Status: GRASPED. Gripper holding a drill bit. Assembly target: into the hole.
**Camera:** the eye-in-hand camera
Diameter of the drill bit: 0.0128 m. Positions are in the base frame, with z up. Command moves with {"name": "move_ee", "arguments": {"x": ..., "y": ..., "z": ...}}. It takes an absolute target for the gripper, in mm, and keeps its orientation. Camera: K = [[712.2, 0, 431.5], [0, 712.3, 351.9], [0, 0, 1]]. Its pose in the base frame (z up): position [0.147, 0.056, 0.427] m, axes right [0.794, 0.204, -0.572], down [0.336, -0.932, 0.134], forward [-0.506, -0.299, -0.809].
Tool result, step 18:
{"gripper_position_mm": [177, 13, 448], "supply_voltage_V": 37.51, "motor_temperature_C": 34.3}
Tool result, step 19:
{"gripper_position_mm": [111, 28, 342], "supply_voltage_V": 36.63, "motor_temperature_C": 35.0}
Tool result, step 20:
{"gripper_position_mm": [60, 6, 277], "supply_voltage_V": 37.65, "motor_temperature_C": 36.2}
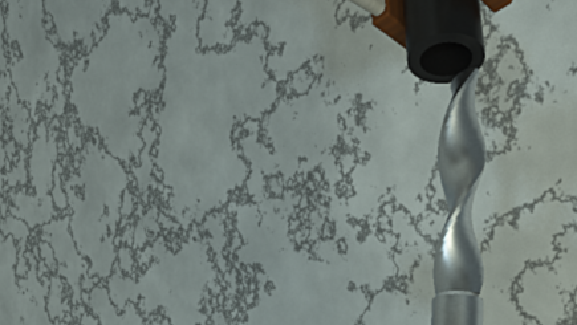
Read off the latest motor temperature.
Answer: 36.2 C

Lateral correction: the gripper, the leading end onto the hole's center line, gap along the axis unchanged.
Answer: {"name": "move_ee", "arguments": {"x": 59, "y": 8, "z": 284}}
